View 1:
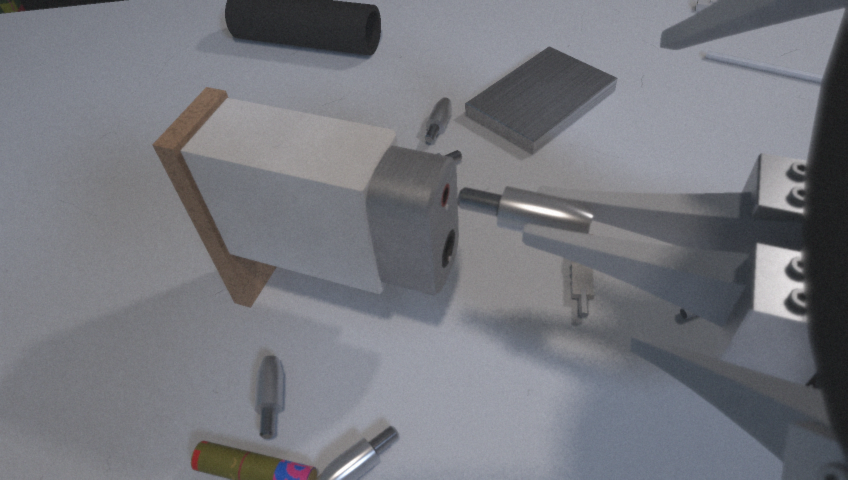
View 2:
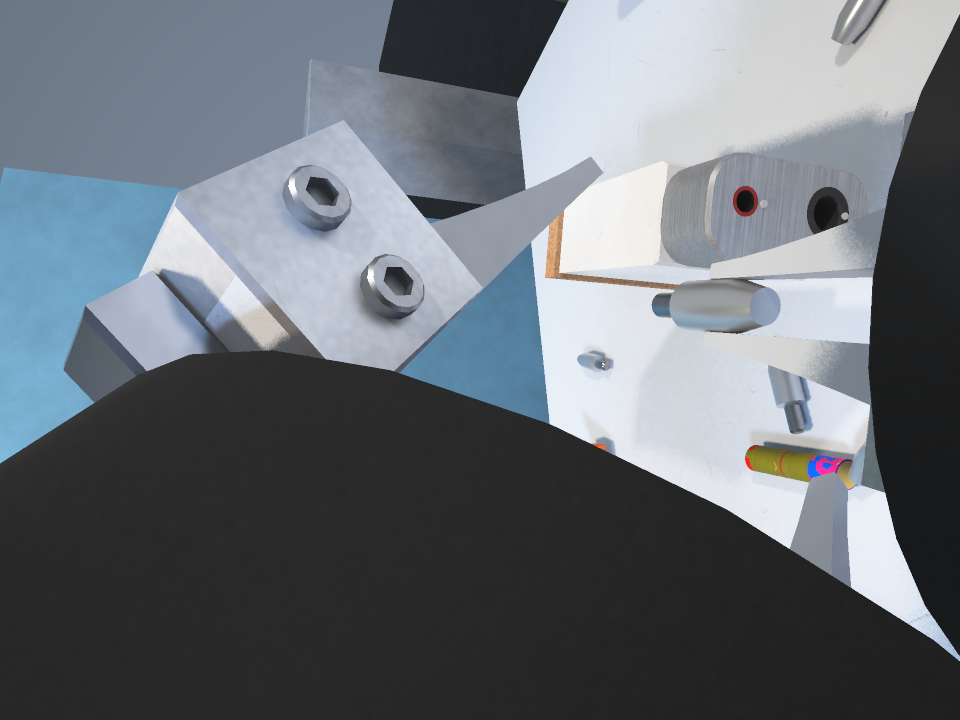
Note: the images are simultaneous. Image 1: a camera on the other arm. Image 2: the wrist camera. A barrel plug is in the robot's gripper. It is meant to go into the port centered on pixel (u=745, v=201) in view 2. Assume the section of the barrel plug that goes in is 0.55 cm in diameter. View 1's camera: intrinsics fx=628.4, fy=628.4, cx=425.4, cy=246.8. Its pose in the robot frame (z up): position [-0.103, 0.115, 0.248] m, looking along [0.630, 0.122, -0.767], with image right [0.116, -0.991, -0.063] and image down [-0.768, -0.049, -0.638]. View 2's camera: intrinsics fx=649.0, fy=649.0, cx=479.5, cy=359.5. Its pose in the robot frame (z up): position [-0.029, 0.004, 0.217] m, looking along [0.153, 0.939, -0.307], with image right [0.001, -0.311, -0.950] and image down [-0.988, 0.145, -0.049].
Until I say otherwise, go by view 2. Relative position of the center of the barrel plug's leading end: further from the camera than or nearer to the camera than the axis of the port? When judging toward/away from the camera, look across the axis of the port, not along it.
Nearer

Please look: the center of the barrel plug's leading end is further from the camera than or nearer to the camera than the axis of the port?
Nearer
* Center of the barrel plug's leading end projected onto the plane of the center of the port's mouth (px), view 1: (403, 185)
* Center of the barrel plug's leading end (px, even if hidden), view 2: (660, 305)
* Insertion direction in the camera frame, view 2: [-0.30, -0.09, 0.95]
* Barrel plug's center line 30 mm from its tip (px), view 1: (580, 223)
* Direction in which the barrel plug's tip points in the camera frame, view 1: [-0.94, -0.23, 0.26]
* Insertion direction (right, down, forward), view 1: [-0.94, -0.23, 0.27]
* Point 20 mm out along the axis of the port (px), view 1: (505, 208)
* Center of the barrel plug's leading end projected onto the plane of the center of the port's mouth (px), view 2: (625, 304)
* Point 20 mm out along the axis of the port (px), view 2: (806, 188)
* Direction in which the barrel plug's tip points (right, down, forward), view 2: [-0.31, -0.09, 0.95]
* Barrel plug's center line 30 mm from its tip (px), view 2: (756, 306)
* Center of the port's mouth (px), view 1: (445, 195)
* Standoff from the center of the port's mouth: 1.50 cm
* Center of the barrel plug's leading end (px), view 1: (459, 197)
